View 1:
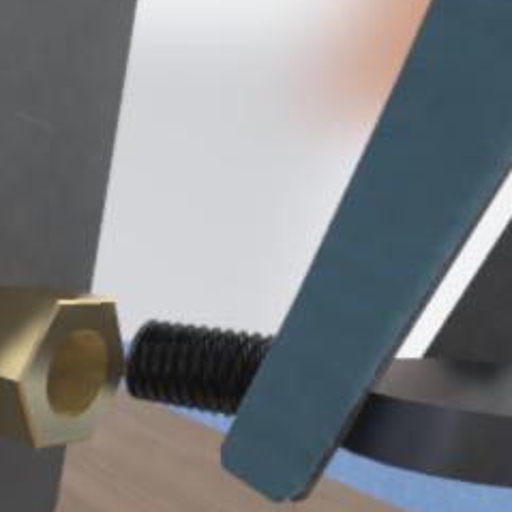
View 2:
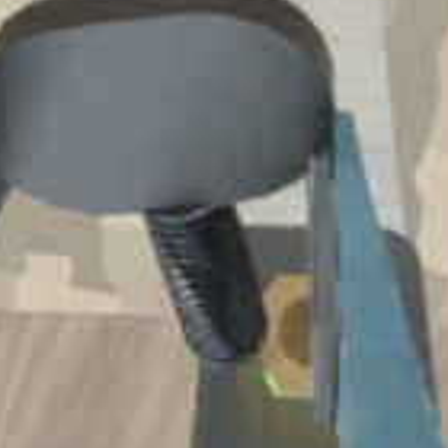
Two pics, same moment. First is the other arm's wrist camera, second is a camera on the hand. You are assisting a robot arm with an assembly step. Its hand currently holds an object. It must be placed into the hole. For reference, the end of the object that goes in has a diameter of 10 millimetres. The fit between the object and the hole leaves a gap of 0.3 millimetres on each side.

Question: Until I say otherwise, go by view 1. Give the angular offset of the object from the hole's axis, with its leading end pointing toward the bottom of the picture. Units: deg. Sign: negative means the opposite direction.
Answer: 4
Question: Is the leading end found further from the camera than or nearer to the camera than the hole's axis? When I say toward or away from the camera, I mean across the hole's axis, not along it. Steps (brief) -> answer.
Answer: View 1: leading end at (142, 359), hole at (77, 374)
View 2: leading end at (228, 332), hole at (319, 330)
Let g be the gap along the axis, d the offset away from view 1's camera, and s the offset downward in view 1
s ≈ -3.6 mm
In view 1 it looks 7.2 mm out along the axis: 0.78 g + 0.63 d + 0.01 s = 7.2
In view 2 it looks -10.6 mm across the axis (right is positive): -0.99 d + 0.15 s = -10.6
Solving: g = 1.1 mm, d = 10.2 mm
Final answer: Further
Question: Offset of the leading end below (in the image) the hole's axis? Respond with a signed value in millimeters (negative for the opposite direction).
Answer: -3.6
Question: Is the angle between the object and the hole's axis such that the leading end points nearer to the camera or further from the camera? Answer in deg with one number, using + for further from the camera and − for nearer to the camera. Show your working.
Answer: Leading end at (142, 359)
30 mm back along its center line: (404, 402)
If it were straight, that would be at (381, 416)
The difference has a component of 20.5 px further from the camera
At about 3.92 px/mm, that's 20.5 / 3.92 = 5.2 mm
Its tail end leans asin(5.2 / 30) = 10° that way, so its leading end points nearer to the camera
Final answer: -10
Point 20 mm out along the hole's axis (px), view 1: (222, 414)
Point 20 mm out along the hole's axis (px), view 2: (327, 213)
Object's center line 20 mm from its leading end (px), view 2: (192, 219)
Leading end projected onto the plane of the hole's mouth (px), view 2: (228, 337)
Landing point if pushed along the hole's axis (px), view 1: (136, 358)
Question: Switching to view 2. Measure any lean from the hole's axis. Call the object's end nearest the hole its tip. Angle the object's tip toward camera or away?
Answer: toward
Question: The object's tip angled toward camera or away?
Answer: away
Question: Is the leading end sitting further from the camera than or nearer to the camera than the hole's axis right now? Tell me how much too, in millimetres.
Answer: 1.3 mm nearer
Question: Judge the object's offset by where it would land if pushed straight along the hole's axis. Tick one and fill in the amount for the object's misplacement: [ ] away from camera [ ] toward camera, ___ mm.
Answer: Toward camera, 1.3 mm
